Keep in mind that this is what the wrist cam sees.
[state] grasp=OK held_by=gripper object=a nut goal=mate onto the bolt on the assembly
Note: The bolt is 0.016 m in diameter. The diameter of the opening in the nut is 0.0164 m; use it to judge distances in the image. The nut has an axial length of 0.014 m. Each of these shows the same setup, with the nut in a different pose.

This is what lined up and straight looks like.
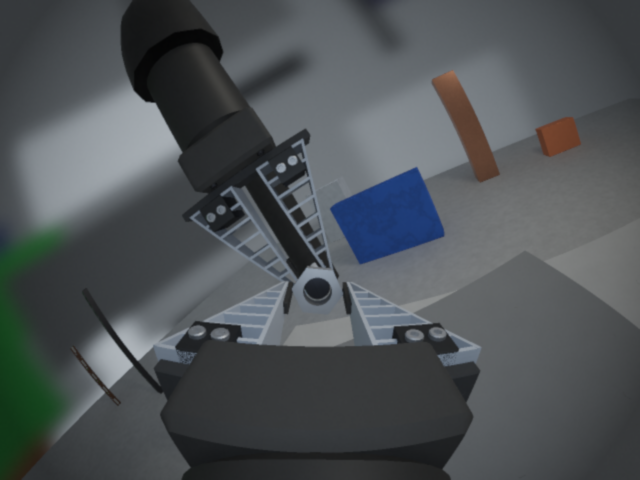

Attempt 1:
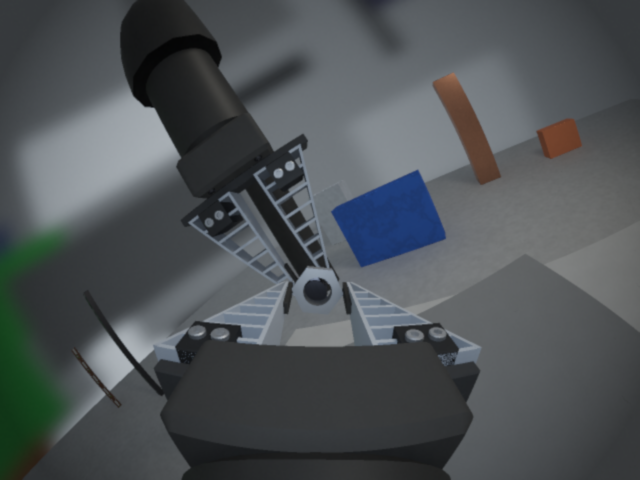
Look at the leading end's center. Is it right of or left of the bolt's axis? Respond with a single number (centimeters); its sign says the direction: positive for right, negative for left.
+0.2
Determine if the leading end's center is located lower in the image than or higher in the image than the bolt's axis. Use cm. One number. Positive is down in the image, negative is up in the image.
-0.3
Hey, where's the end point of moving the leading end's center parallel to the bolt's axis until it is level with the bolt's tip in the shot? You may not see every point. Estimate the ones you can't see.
(317, 287)
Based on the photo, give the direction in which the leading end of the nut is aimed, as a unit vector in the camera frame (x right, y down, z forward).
[-0.01, 0.01, 1.00]
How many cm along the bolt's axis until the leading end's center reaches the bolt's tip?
Unclear from nearly end-on: probably 0 to 1.5 cm. A side view would help.

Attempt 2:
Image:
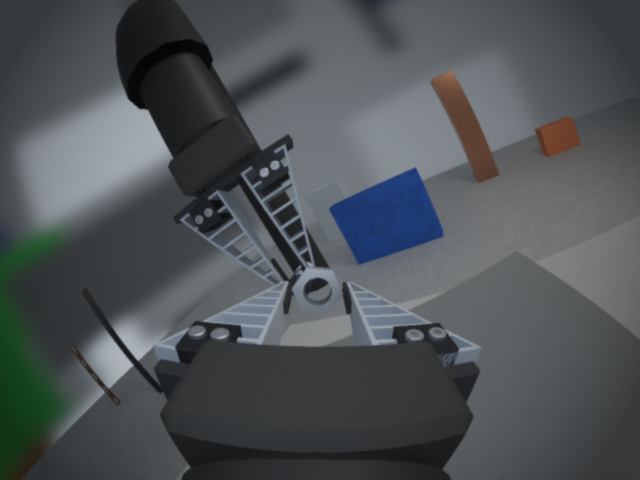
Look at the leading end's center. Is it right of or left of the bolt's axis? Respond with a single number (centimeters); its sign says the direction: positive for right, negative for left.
+1.2
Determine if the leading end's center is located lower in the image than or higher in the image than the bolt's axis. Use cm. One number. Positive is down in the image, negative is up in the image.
0.0
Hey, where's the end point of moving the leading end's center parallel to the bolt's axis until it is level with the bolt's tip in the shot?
(317, 285)
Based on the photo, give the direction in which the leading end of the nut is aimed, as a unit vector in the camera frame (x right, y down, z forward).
[-0.01, 0.01, 1.00]
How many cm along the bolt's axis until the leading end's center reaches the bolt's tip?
Unclear from nearly end-on: probably 0.4 to 2.2 cm. A side view would help.

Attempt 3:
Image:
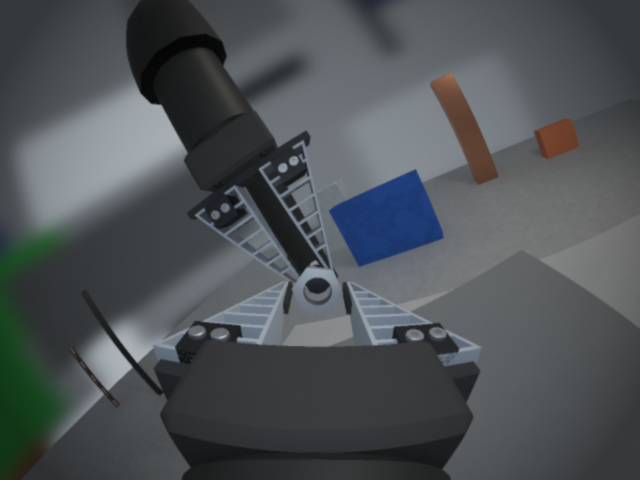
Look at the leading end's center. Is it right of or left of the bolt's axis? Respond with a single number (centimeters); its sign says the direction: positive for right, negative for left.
0.0
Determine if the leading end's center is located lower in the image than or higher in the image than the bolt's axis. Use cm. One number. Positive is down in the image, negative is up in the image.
+0.2
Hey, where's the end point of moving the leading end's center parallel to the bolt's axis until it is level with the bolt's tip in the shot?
(317, 286)
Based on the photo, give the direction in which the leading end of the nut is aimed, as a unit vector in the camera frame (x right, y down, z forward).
[-0.02, 0.04, 1.00]
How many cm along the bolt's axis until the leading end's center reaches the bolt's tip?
Unclear from nearly end-on: probably 0.4 to 2.2 cm. A side view would help.

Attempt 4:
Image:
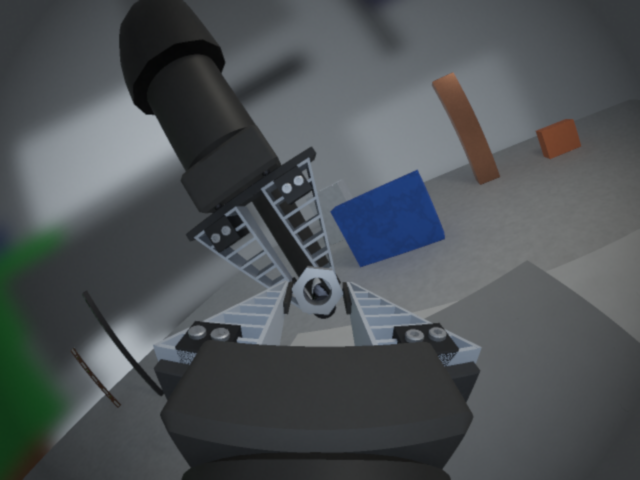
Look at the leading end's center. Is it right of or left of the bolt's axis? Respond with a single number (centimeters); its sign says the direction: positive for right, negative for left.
-0.4
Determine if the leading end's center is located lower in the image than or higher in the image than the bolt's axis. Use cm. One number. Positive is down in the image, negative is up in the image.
-1.3
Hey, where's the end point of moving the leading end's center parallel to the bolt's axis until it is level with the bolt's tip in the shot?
(317, 287)
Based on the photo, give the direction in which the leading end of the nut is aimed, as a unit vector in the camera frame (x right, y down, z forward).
[-0.01, 0.02, 1.00]
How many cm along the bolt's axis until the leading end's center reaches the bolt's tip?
Unclear from nearly end-on: probably 0 to 1.4 cm. A side view would help.

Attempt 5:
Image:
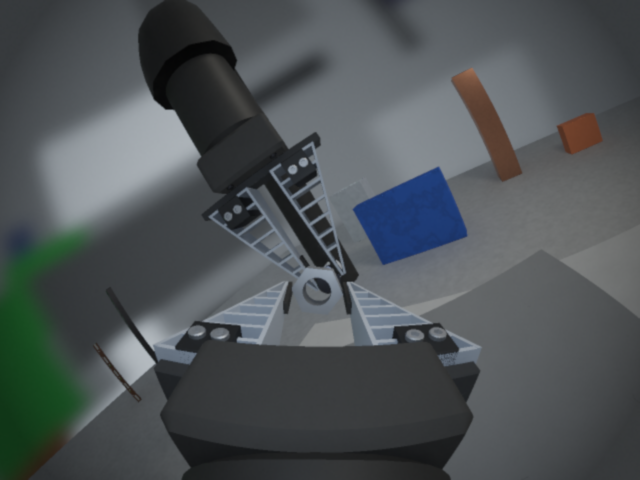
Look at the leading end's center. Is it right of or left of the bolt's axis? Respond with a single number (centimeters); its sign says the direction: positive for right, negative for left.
-0.5
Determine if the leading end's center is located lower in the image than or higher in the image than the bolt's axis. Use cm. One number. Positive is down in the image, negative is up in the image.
+0.2
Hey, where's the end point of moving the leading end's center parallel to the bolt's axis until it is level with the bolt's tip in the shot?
(320, 285)
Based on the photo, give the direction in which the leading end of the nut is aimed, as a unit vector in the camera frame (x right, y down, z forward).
[0.08, 0.02, 1.00]
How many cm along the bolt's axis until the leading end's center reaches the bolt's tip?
Unclear from nearly end-on: probably 0.6 to 2.4 cm. A side view would help.

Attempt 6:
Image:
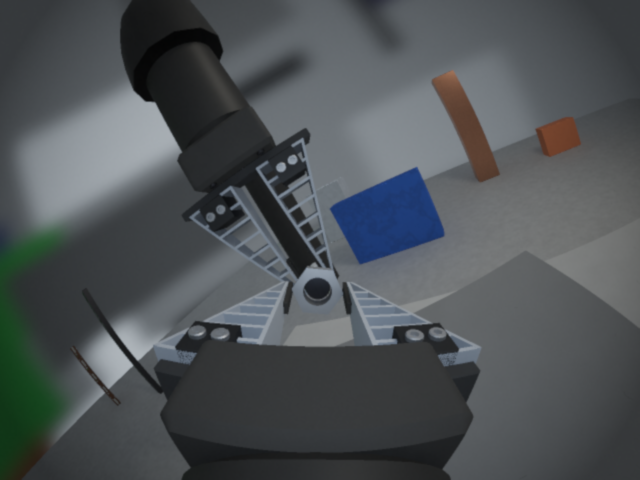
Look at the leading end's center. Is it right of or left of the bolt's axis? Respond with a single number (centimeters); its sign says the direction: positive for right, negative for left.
0.0
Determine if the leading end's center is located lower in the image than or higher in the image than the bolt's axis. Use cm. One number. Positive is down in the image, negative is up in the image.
0.0
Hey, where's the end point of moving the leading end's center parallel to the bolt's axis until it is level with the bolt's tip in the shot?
(317, 287)
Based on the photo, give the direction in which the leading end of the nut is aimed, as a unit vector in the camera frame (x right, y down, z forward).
[-0.01, 0.01, 1.00]
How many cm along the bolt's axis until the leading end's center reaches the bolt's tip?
Unclear from nearly end-on: probably 0 to 1.4 cm. A side view would help.
